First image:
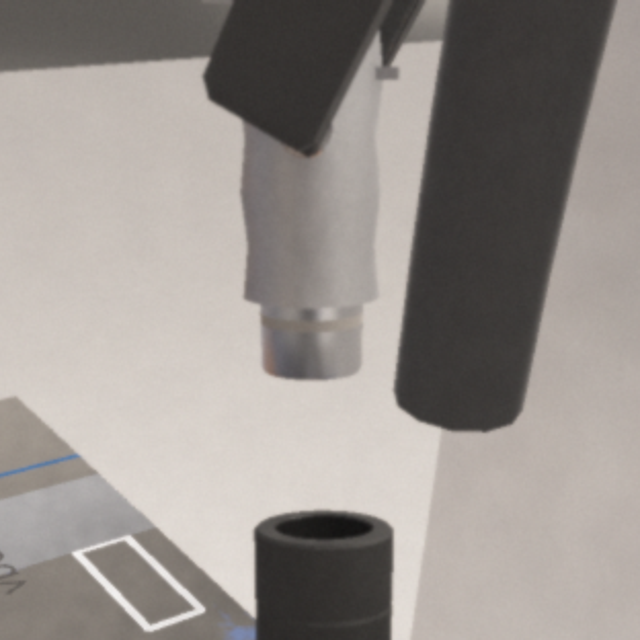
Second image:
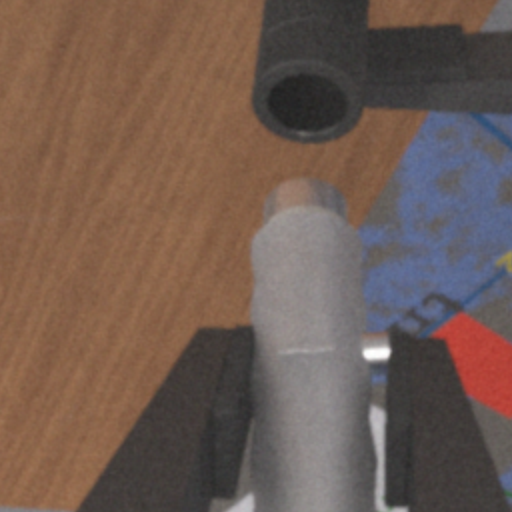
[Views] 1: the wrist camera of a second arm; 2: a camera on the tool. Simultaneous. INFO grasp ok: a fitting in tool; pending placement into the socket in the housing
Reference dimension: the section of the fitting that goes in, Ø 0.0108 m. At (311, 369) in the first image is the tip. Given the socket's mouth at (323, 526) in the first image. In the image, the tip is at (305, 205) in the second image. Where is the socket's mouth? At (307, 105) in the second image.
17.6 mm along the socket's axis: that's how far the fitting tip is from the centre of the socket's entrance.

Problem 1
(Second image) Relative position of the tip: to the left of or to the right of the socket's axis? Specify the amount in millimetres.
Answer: 1 mm right
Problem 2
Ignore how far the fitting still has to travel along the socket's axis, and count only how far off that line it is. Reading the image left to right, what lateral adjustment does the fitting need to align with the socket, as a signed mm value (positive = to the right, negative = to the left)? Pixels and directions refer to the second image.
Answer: -1 mm
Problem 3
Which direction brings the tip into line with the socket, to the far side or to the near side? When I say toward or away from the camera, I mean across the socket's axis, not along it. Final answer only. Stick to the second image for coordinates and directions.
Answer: near side
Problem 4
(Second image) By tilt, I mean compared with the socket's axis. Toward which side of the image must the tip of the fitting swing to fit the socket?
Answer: Right
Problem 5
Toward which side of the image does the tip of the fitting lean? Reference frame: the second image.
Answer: Left
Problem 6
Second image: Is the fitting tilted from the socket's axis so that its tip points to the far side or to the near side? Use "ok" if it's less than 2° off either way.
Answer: ok
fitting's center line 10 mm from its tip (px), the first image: (311, 273)
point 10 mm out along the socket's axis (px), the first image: (324, 438)
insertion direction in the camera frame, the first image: [0.00, 0.94, 0.33]
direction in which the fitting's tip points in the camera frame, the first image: [0.00, 0.91, 0.42]
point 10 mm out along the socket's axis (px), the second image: (302, 156)
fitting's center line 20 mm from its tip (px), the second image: (309, 328)
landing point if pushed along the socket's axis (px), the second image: (313, 112)
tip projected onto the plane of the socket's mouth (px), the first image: (311, 528)
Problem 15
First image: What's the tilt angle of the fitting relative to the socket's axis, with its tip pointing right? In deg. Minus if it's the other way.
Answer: 0
